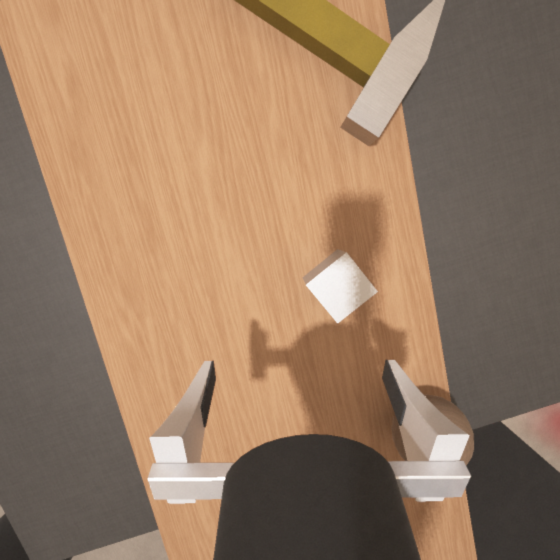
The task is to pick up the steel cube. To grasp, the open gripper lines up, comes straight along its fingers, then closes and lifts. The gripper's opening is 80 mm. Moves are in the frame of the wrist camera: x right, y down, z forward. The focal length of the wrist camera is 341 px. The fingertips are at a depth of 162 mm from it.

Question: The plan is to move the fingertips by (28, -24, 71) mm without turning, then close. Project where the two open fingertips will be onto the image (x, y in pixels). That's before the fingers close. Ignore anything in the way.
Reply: (276, 307) and (393, 306)

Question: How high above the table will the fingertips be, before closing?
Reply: 15 mm

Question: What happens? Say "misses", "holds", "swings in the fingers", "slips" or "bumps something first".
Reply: slips

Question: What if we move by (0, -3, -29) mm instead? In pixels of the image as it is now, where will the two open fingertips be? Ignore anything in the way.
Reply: (201, 381) and (405, 380)

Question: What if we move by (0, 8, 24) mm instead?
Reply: (223, 372) and (370, 371)
